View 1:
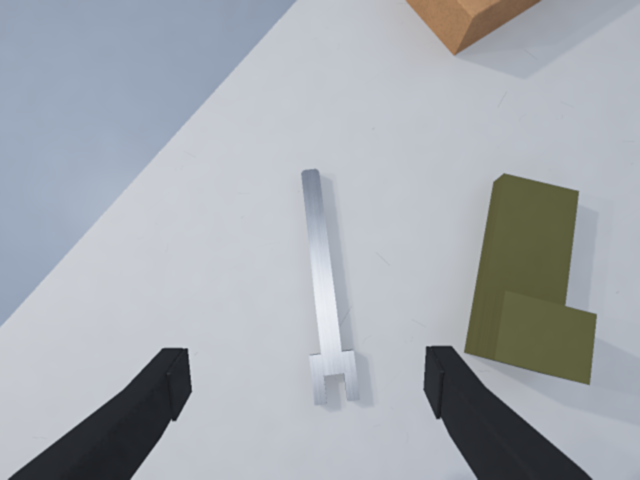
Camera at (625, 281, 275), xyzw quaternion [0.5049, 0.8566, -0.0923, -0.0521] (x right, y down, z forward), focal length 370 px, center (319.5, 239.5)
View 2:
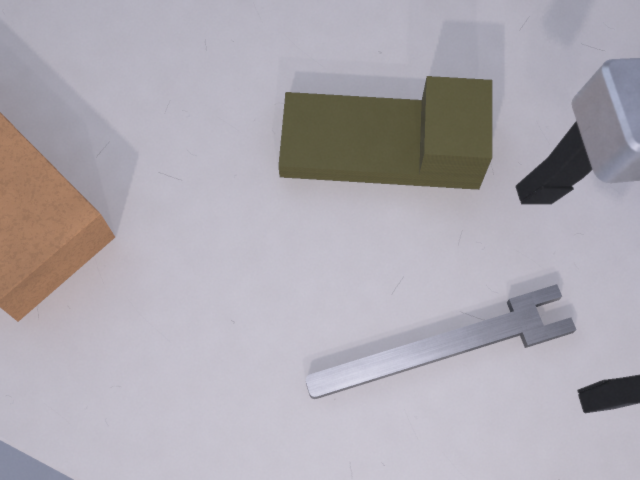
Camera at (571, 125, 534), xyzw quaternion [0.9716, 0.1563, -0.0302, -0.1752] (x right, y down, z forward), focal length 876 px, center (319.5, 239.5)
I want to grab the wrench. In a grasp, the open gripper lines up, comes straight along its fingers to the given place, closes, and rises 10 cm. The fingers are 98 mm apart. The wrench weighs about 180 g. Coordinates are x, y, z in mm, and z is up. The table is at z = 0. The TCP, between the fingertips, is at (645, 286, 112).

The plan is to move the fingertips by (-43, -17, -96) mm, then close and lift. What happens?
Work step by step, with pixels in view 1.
Open fingertips: (250, 282) and (391, 281)
Their height above the table: 16 mm
Way in: clear.
Between the pads: nothing. They close 4 mm short of it.
Answer: The fingers miss it, and close on air.

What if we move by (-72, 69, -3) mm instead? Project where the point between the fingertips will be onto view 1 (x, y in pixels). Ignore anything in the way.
(522, 297)

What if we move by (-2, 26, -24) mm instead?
(359, 386)

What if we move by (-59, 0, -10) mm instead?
(369, 251)

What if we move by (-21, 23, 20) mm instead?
(388, 354)
